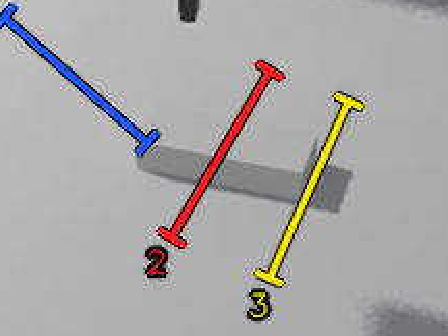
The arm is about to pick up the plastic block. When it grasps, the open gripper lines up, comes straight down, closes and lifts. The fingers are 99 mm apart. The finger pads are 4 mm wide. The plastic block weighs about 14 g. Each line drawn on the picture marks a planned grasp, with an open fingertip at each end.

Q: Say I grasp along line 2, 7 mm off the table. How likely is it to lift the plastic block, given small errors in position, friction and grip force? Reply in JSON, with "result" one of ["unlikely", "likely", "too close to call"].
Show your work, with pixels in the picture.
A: Open fingertips: (171, 237) and (270, 70)
Way in: clear.
The fingers overlap it by 4 mm from their tips.
Width at the pads: 22 mm
Once gripped, the pads press on it head-on.
Weight: about 14 g
Center of mass: (227, 150), 1 mm horizontally from the middle of where it's gripped
The pads can hold that.
Answer: {"result": "likely"}
